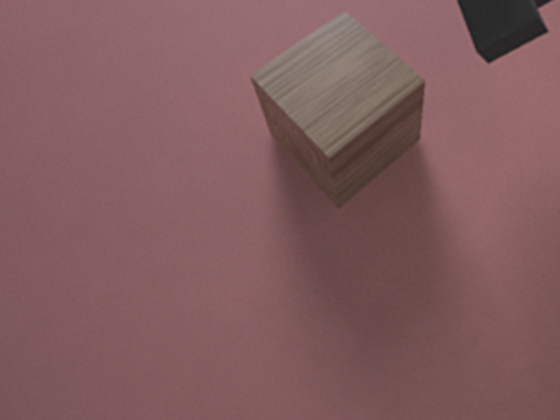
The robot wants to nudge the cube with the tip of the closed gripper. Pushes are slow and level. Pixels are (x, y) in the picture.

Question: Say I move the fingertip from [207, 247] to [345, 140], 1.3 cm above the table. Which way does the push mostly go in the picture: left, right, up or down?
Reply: right

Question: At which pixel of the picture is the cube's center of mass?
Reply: [341, 109]

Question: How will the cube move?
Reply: It slides, and turns counterclockwise by about 30° (seen from above).
